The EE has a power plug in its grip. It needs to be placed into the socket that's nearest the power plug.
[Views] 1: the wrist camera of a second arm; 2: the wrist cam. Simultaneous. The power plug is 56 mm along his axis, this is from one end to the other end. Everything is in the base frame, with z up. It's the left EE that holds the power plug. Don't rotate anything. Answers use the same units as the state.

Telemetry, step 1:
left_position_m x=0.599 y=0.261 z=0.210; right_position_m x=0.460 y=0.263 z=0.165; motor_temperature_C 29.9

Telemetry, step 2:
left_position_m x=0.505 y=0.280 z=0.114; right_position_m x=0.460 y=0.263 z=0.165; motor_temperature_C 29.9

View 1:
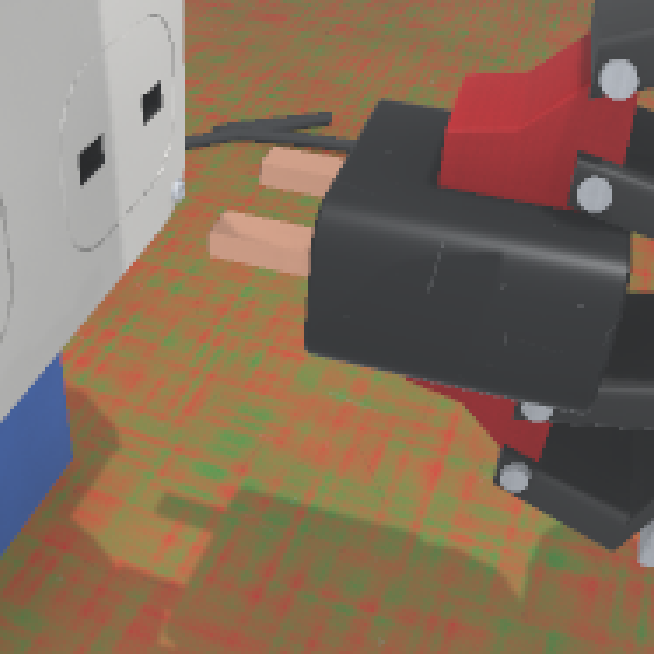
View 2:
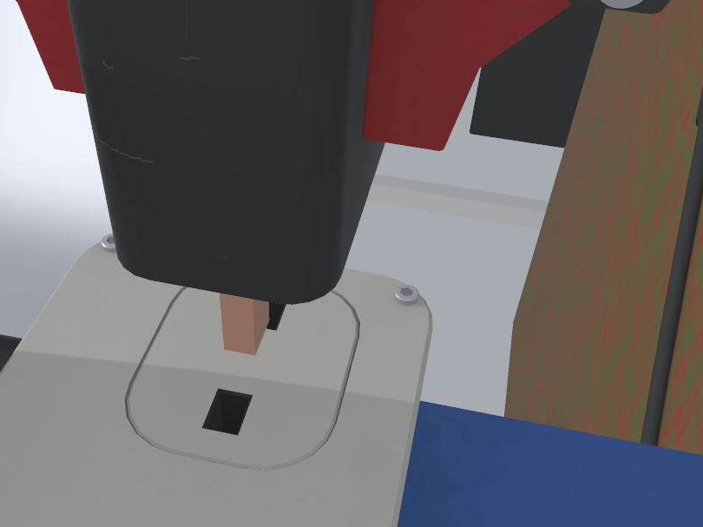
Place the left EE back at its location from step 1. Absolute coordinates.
x=0.599 y=0.261 z=0.210
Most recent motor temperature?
29.9 C
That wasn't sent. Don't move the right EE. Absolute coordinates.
x=0.460 y=0.263 z=0.165
